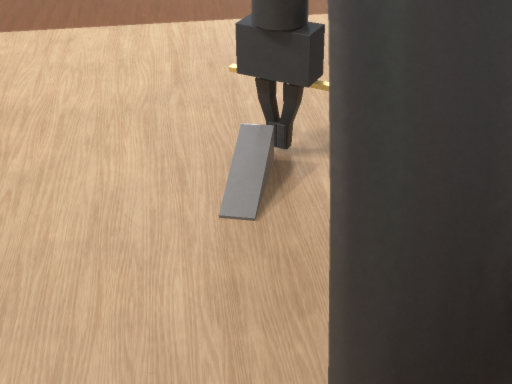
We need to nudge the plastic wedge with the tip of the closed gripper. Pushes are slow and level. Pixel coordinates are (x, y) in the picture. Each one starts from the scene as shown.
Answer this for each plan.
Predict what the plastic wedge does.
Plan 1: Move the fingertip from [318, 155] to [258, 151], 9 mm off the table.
It slides, and turns counterclockwise by about 25° (seen from above).
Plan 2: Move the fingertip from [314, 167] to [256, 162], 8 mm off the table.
It slides, and turns counterclockwise by about 25° (seen from above).
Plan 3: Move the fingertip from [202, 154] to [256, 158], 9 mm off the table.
It slides, and turns clockwise by about 30° (seen from above).
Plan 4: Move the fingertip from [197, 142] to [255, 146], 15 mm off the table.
It slides, and turns clockwise by about 25° (seen from above).
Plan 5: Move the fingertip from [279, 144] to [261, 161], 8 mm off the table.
It slides along with almost no turn.
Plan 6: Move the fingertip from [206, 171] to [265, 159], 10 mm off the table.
It slides, and turns clockwise by about 30° (seen from above).
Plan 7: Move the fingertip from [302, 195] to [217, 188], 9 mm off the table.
It slides, and turns clockwise by about 50° (seen from above).
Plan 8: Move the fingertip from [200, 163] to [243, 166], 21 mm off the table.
It slides, and turns counterclockwise by about 25° (seen from above).
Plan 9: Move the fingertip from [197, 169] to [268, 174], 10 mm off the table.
It slides, and turns counterclockwise by about 50° (seen from above).
